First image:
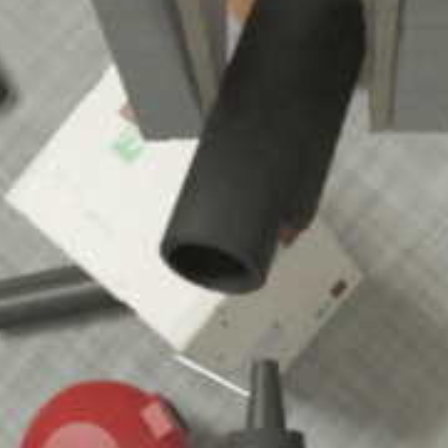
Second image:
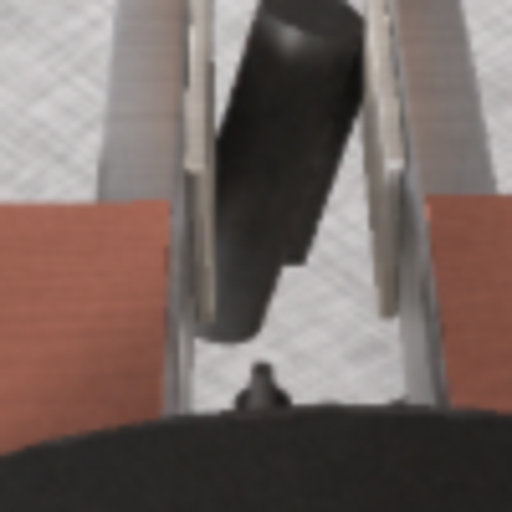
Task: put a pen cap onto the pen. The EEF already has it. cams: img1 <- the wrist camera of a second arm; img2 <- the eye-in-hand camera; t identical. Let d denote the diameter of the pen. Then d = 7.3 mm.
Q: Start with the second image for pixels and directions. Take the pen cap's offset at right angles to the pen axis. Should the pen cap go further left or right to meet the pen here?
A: right
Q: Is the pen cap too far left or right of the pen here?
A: left
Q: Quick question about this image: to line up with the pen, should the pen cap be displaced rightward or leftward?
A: It should be displaced rightward.
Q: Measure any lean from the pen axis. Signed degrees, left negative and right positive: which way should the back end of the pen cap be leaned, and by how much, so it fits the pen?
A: -16.0°
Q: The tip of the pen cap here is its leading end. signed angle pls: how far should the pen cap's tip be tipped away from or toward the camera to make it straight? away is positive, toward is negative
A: +9.1°
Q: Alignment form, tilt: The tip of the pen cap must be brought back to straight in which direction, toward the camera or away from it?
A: The tip must be brought back 9.1° away from the camera.
